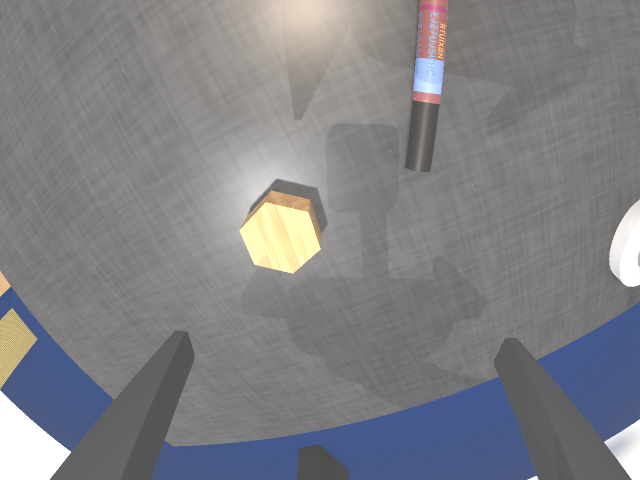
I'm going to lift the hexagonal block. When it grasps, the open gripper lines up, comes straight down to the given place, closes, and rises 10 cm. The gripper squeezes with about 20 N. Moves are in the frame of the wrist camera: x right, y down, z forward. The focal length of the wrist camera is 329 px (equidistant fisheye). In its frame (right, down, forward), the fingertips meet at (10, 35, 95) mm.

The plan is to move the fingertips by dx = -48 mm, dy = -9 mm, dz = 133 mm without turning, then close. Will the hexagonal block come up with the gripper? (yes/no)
no
